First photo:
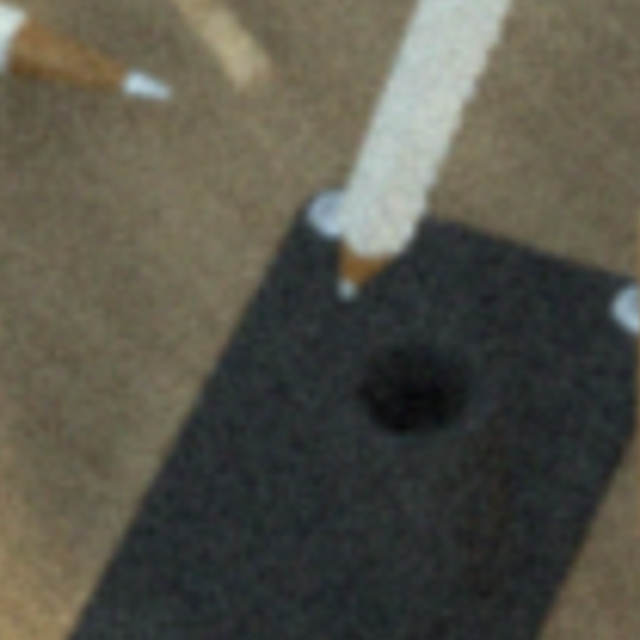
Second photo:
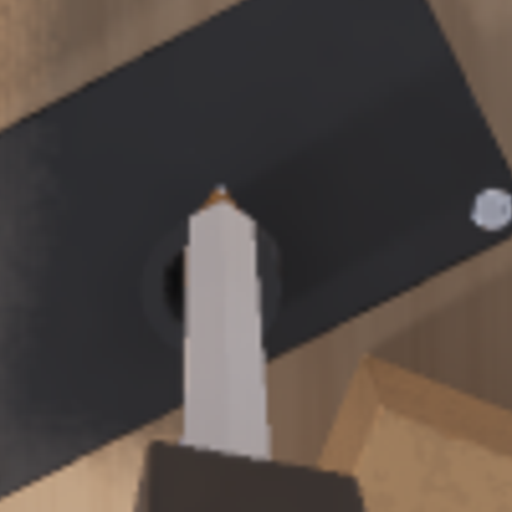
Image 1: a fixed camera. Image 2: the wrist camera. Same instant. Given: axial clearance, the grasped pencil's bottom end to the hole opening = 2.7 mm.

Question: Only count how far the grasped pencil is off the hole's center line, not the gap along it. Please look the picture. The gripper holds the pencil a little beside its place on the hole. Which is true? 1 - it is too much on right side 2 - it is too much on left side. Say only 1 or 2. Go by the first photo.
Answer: 2

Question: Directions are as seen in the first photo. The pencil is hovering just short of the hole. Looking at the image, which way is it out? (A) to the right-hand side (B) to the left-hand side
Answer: B

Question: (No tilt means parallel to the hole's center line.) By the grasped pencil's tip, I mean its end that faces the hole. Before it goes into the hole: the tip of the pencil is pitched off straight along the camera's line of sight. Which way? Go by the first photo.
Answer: Away from the lens

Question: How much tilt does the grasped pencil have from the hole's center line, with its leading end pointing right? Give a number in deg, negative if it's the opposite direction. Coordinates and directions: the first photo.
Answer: -11.0

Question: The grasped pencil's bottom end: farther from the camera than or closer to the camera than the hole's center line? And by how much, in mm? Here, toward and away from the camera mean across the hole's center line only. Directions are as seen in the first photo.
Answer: Farther, 12.3 mm

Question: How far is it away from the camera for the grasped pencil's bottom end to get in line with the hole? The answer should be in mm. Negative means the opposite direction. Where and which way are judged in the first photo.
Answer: -12.3
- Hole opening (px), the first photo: (415, 384)
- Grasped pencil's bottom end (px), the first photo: (346, 292)
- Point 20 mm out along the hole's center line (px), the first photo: (408, 292)
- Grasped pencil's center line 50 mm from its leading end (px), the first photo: (418, 117)
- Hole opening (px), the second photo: (210, 289)
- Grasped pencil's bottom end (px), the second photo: (219, 189)
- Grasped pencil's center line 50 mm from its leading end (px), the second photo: (222, 311)
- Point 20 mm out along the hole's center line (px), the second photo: (204, 298)
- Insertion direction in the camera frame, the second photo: [0.05, -0.17, 0.98]
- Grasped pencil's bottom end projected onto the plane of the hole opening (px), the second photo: (220, 189)
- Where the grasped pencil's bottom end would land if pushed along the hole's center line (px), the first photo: (348, 304)

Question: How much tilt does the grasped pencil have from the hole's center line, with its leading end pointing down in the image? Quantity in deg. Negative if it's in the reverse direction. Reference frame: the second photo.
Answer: -15.6

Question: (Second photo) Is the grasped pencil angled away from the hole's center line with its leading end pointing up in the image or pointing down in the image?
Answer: Up
